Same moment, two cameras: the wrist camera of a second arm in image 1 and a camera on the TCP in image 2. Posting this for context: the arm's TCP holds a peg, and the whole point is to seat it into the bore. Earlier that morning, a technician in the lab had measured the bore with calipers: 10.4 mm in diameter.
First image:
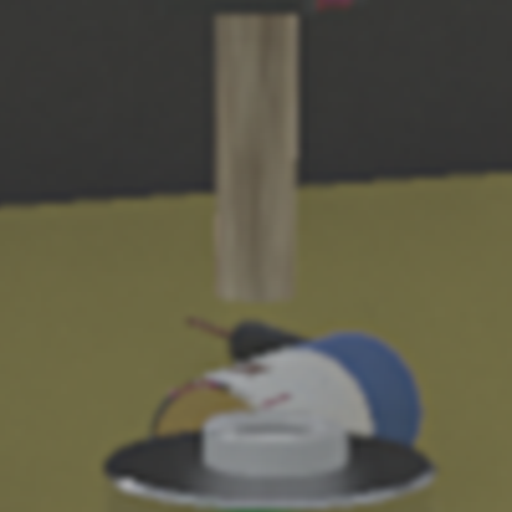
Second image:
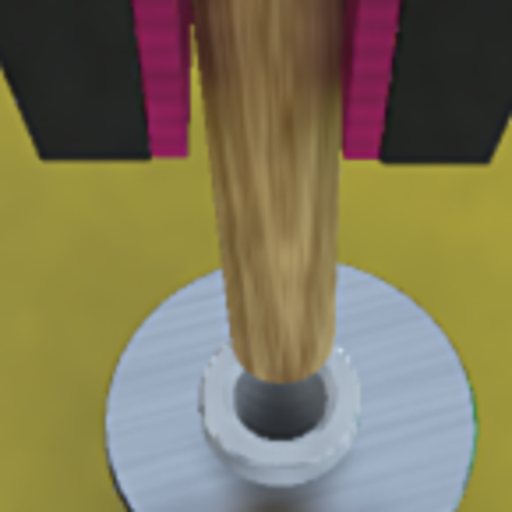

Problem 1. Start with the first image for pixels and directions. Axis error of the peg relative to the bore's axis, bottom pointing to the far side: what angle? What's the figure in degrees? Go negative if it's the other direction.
-2
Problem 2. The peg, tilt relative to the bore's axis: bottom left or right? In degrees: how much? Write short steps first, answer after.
Bottom at [255, 295]
30 mm back along its center line: [256, 58]
If it were straight, that would be at [253, 58]
The difference has a component of 3.1 px right
At about 7.97 px/mm, that's 3.1 / 7.97 = 0.4 mm
Its back end leans asin(0.4 / 30) = 1° that way, so its bottom points left
=> Left, 1°
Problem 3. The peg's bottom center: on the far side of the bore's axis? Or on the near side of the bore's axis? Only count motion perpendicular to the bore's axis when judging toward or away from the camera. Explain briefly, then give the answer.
The first image: bottom at [255, 295], bore at [274, 424]
The second image: bottom at [282, 336], bore at [280, 393]
Let g be the gap along the axis, d the offset away from the first image's camera, and s the offset to the right in the first image
s ≈ -2.2 mm
In the first image it looks 15.9 mm out along the axis: 0.98 g + 0.22 d = 15.9
In the second image it looks 0.0 mm across the axis (right is positive): -0.94 d - 0.34 s = 0.0
Solving: g = 16.0 mm, d = 0.8 mm
=> Far side
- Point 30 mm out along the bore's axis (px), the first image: [271, 187]
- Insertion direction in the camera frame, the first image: [0.01, 1.00, 0.04]
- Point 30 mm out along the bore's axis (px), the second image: [285, 230]
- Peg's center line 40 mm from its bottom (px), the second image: [269, 27]
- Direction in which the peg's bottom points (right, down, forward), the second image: [0.03, 0.34, 0.94]
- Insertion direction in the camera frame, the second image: [-0.01, 0.34, 0.94]
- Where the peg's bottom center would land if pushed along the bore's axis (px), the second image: [279, 413]
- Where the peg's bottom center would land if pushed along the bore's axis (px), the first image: [256, 423]
